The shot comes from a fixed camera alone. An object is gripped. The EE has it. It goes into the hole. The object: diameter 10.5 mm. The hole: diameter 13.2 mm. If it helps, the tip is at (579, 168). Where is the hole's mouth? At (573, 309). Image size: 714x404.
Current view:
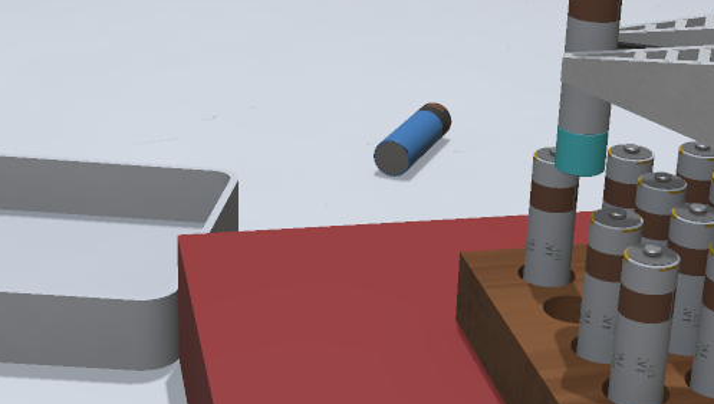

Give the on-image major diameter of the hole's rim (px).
61 px

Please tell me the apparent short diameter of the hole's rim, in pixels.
27 px

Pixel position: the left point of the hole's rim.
(542, 306)

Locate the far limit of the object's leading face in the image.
(580, 160)

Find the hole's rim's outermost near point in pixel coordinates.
(572, 322)

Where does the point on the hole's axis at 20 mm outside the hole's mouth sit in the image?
(581, 223)

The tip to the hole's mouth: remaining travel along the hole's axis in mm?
32 mm

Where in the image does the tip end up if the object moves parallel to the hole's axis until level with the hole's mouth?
(565, 307)

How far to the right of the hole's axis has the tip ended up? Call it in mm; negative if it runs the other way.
-2

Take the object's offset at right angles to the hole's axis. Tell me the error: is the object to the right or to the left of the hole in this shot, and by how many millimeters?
To the left, 2 millimeters

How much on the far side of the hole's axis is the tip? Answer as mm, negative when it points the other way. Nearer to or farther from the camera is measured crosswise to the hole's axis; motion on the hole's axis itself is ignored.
0

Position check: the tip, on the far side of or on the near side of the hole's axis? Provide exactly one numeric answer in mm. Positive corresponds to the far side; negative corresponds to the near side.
0

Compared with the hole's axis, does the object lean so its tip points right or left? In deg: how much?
0 degrees
